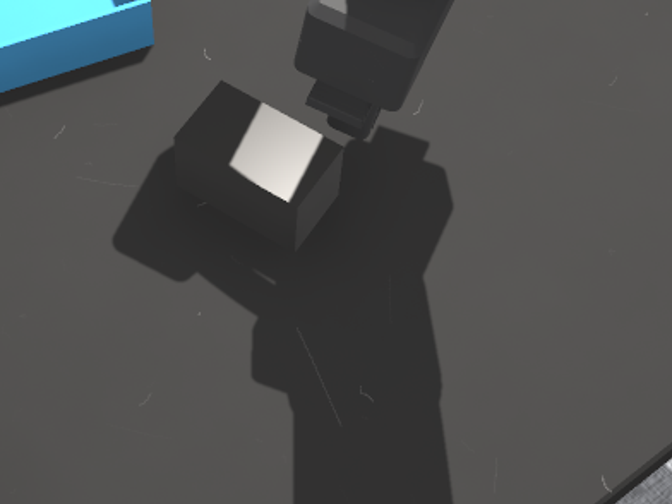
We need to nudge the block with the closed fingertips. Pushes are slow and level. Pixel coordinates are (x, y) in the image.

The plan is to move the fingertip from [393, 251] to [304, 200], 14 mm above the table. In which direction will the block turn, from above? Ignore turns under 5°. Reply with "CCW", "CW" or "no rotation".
no rotation
